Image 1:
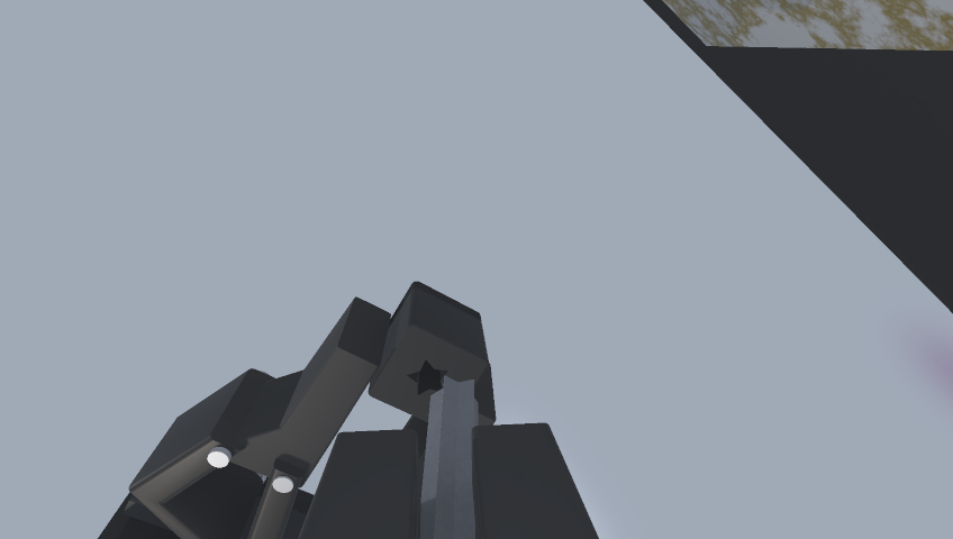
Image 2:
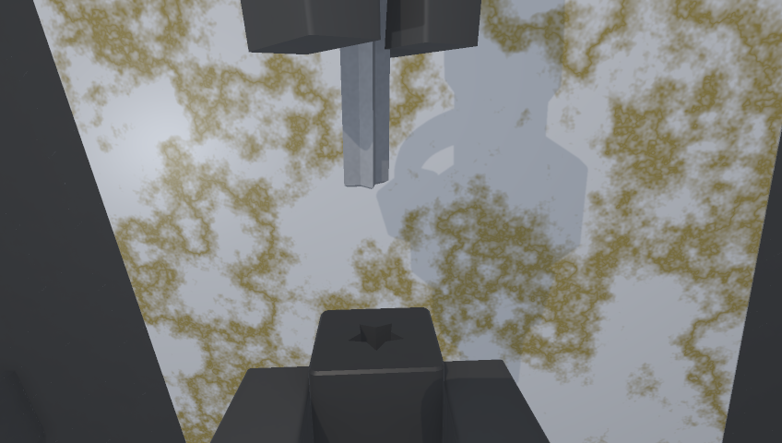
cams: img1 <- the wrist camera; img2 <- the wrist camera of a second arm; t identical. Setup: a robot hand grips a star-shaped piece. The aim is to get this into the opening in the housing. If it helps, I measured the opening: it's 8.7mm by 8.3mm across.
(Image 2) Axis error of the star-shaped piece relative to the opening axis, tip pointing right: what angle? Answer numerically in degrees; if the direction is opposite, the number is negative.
-1
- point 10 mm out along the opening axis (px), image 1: (428, 406)
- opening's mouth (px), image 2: (375, 335)
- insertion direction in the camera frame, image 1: [-0.07, -0.35, 0.93]
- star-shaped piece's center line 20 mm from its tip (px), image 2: (362, 57)
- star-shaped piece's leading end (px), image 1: (455, 391)
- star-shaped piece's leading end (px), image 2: (364, 182)
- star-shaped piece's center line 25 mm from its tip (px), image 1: (451, 524)
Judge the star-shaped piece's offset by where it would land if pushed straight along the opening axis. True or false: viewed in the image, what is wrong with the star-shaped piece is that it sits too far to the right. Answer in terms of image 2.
False
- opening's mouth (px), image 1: (428, 378)
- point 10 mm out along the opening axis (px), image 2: (374, 275)
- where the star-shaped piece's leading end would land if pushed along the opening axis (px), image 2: (367, 302)
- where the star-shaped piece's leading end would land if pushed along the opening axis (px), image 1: (451, 330)
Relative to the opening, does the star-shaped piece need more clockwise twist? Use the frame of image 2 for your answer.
Yes.
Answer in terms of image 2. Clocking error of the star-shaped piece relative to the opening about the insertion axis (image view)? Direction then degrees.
CCW 21 deg
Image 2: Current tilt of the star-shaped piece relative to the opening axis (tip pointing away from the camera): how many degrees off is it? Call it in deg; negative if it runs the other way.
9
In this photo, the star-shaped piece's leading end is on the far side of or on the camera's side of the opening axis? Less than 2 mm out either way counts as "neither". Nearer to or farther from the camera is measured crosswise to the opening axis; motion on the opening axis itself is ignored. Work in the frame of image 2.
far side
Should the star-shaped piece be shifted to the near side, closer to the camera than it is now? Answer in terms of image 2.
Yes
